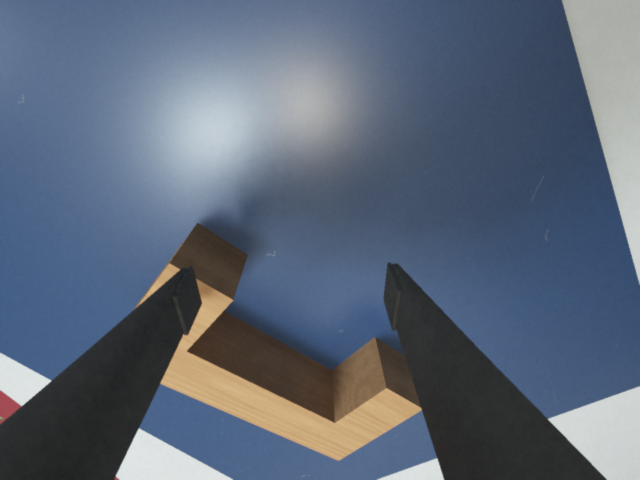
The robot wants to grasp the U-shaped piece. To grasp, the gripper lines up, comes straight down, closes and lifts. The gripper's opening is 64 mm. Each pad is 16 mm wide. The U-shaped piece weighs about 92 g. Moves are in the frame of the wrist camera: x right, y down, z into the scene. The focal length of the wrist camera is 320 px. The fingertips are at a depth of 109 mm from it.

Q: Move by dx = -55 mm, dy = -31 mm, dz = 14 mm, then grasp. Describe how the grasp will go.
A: The fingers miss it, and close on air.

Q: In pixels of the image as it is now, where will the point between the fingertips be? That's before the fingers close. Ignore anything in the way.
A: (152, 198)

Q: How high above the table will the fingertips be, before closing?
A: 5 mm

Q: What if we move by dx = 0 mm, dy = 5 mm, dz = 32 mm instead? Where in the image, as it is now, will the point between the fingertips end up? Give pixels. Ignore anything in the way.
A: (298, 285)

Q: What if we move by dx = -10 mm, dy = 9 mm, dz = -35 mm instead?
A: (233, 340)

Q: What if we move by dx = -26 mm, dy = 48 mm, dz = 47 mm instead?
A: (246, 368)
